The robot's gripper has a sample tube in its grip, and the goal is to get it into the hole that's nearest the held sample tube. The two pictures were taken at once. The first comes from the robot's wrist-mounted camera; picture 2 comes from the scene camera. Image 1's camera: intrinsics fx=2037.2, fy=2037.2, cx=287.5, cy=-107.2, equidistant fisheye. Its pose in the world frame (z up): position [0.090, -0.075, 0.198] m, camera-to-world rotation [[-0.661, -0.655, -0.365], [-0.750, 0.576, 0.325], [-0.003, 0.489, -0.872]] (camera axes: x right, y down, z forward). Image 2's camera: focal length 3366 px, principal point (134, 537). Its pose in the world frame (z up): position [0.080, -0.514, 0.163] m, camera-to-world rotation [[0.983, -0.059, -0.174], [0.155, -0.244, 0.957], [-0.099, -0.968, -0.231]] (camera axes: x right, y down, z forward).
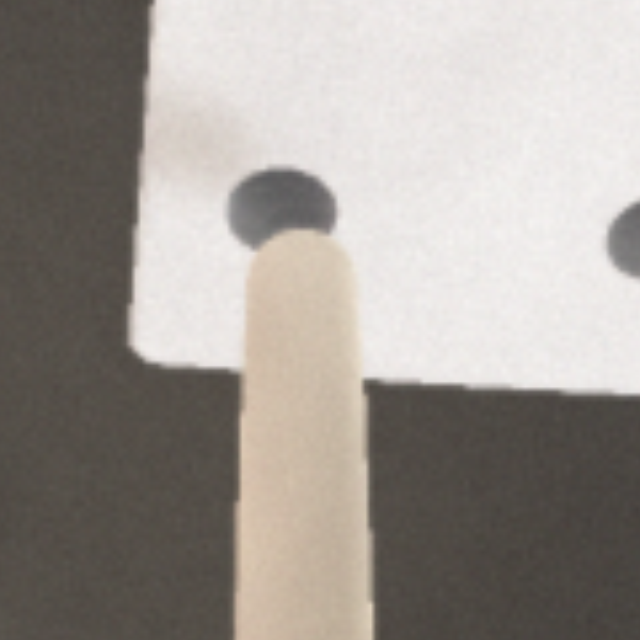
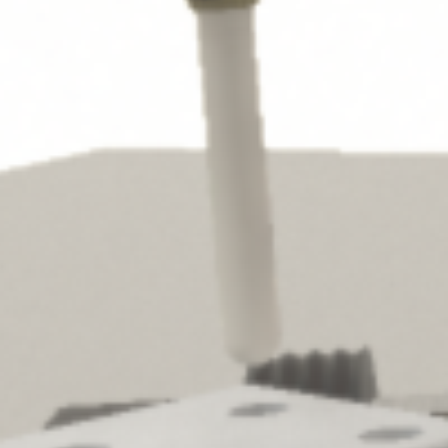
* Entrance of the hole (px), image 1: (281, 212)
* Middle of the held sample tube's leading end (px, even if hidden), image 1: (302, 251)
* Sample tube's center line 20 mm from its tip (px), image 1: (303, 415)
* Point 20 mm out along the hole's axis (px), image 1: (280, 369)
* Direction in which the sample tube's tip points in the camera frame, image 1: [0.00, -0.48, 0.88]
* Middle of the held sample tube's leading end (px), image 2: (253, 364)
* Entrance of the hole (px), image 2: (258, 409)
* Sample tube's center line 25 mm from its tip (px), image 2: (240, 205)
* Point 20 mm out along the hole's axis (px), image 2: (246, 284)
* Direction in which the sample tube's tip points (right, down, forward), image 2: [0.09, 0.97, 0.24]
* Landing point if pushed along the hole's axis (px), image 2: (258, 413)
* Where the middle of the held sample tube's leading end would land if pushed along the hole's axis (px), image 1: (301, 194)
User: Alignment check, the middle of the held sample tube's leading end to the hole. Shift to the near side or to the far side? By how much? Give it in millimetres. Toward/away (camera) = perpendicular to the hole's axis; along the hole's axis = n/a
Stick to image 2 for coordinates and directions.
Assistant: Far side, 3 mm
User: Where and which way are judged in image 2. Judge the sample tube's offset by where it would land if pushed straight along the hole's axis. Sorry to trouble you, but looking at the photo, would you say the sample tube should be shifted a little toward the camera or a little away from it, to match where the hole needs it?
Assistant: away
